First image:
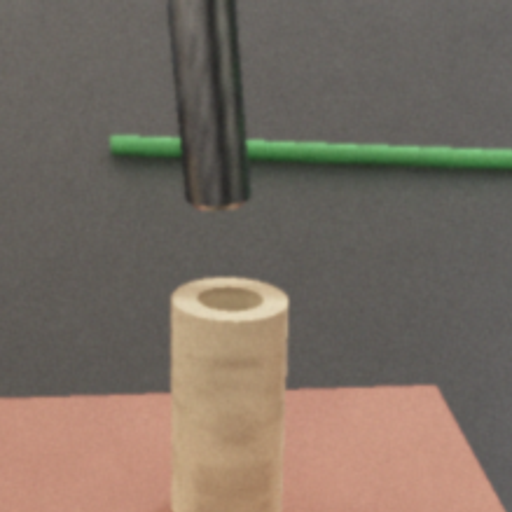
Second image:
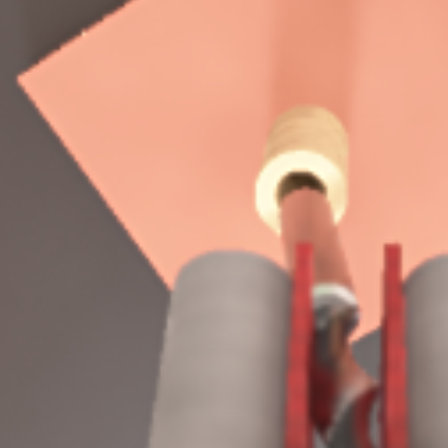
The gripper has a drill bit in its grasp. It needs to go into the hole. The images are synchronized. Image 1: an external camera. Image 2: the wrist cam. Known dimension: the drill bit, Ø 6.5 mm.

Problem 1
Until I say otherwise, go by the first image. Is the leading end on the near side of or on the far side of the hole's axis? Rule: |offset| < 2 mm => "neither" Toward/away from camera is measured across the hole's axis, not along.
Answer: neither
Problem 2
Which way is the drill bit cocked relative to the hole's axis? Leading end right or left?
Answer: right
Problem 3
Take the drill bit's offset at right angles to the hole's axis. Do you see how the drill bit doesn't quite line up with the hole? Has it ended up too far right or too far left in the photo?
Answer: It's ended up too far left.
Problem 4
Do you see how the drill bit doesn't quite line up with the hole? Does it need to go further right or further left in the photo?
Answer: It needs to go further right.
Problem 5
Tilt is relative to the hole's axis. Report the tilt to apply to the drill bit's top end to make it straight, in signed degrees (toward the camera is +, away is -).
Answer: +3°
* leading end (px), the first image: (218, 203)
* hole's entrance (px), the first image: (230, 299)
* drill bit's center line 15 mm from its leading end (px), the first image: (205, 51)
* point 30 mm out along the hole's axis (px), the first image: (234, 3)
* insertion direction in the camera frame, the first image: [-0.08, 0.87, 0.48]
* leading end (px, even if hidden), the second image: (305, 213)
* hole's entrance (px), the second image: (301, 195)
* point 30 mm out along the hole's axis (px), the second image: (290, 284)
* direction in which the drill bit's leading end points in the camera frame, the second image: [-0.10, -0.41, 0.91]
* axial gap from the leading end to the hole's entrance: 10 mm
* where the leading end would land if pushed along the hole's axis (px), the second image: (307, 187)
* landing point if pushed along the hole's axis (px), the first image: (217, 301)
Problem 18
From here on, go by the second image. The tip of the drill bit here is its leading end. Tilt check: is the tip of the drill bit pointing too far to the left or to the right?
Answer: left
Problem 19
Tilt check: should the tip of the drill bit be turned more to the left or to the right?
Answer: right
